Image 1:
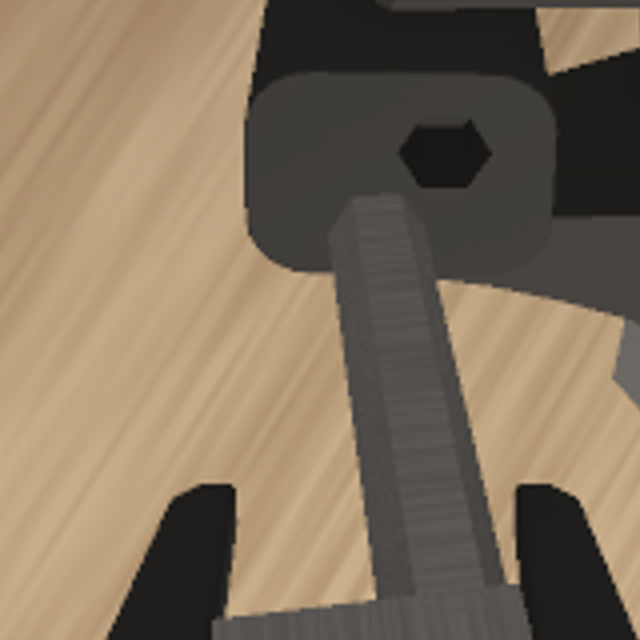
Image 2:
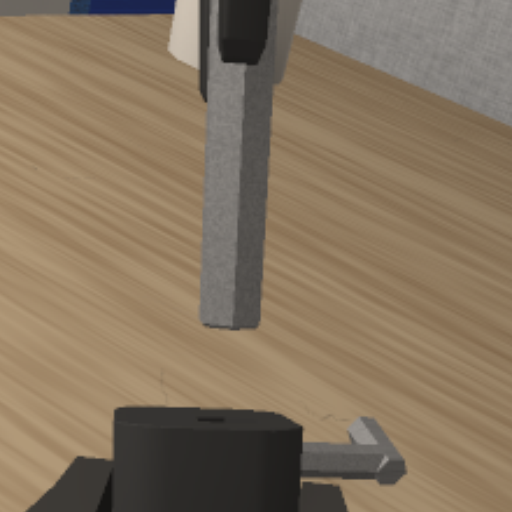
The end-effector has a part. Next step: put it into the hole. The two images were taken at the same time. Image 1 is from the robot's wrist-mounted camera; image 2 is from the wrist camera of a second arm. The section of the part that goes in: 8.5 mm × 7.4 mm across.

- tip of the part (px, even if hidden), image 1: [375, 227]
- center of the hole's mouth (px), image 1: [444, 153]
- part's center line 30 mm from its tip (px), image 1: [427, 509]
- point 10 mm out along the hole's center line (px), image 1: [448, 220]
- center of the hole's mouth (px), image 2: [228, 420]
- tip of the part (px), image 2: [228, 326]
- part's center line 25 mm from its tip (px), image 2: [238, 112]
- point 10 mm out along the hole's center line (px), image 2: [231, 338]
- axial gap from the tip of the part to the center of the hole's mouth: 11.4 mm
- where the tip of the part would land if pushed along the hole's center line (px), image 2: [225, 415]
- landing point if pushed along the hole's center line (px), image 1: [377, 150]
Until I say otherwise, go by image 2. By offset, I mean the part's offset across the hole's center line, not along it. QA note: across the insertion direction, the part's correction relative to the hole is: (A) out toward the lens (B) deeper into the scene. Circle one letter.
A
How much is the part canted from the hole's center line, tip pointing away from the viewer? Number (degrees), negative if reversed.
7.6
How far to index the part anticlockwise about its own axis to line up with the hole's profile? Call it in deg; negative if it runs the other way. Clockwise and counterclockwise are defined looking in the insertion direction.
-0.9
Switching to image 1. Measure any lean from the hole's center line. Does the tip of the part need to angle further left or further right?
Further right
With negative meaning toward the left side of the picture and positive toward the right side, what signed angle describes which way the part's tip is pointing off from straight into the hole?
-7.6°
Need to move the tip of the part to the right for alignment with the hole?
yes
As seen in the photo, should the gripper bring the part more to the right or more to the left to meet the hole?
It should bring it more to the right.
